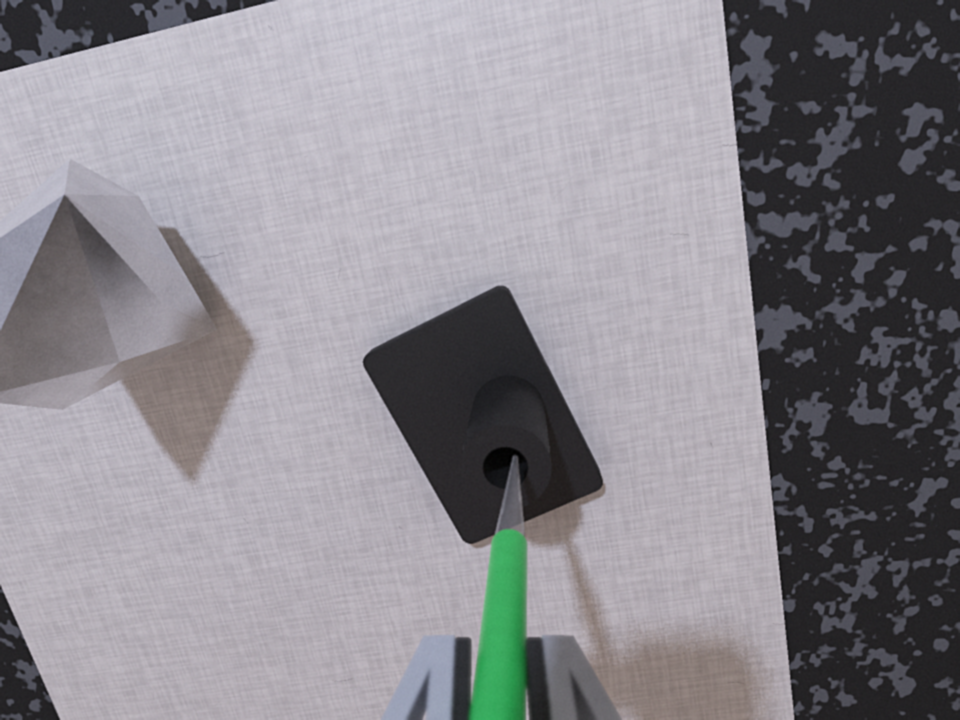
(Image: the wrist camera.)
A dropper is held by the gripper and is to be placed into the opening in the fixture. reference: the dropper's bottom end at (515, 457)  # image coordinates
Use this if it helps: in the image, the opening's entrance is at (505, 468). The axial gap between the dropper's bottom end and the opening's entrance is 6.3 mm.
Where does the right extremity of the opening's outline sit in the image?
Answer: (528, 469)
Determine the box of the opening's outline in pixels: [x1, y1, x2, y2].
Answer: [482, 446, 528, 488]
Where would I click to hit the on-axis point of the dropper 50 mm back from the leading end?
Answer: (508, 554)
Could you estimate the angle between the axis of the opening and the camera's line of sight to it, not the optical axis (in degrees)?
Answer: 25 deg
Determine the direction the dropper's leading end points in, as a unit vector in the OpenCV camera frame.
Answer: [0.08, -0.21, 0.97]
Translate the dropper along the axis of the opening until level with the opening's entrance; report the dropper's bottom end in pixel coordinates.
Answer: (515, 448)
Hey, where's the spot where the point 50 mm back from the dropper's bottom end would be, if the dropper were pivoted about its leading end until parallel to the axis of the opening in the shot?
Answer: (513, 563)
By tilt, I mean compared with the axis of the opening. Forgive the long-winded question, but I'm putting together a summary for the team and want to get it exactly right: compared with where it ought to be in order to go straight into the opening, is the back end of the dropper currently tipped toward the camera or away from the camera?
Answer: Toward
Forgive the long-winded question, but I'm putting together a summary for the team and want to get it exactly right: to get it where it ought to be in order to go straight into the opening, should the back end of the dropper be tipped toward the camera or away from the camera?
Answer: Away
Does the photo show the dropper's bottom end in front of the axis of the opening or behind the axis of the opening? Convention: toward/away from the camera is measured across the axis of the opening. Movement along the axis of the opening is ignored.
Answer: in front
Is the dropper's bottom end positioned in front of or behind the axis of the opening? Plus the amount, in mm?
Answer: in front, 6.0 mm
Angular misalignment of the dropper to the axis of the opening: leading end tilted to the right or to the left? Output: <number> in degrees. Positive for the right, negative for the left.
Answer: 1
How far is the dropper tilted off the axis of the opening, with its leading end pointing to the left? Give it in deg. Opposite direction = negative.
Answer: -1
